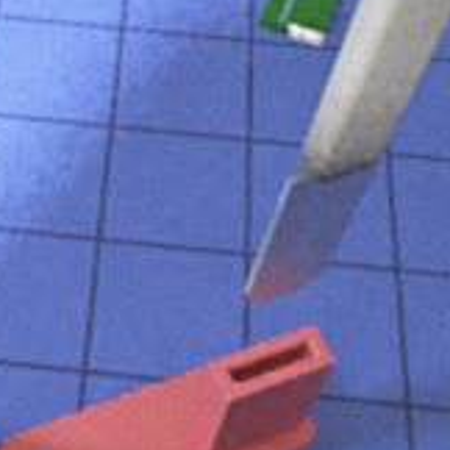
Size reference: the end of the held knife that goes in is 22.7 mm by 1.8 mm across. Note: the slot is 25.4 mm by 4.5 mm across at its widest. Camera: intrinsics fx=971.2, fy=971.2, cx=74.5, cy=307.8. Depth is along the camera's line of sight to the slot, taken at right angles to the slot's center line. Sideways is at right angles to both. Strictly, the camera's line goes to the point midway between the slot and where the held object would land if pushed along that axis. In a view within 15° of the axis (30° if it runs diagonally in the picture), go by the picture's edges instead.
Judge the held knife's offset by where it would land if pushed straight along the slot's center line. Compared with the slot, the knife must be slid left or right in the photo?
Right
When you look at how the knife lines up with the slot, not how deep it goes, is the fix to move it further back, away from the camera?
No
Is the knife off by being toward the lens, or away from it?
Away from the lens, 6 mm.
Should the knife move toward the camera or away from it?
toward
